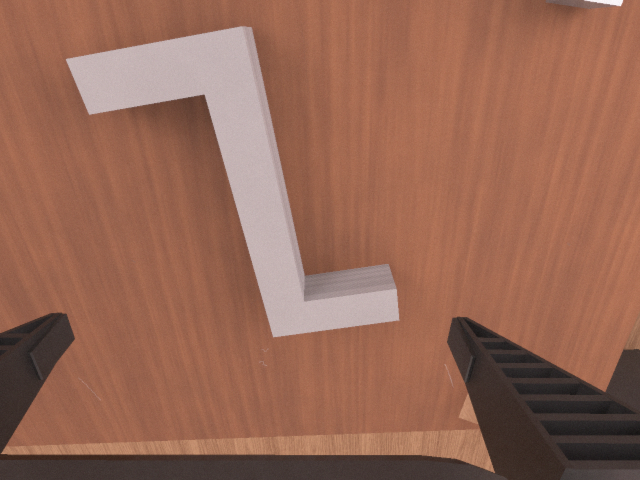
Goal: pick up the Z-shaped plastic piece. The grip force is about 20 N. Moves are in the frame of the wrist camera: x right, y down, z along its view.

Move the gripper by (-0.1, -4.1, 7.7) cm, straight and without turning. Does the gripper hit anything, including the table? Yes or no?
No

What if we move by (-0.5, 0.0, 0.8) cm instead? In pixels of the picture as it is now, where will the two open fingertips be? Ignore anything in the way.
(72, 319) and (424, 323)

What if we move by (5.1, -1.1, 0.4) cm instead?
(255, 285) and (616, 289)

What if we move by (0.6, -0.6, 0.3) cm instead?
(96, 304) and (465, 308)

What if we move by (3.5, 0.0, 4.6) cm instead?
(230, 300) and (497, 303)

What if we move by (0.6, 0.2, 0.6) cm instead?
(103, 329) and (461, 332)

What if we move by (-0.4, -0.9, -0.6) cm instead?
(44, 296) and (443, 300)
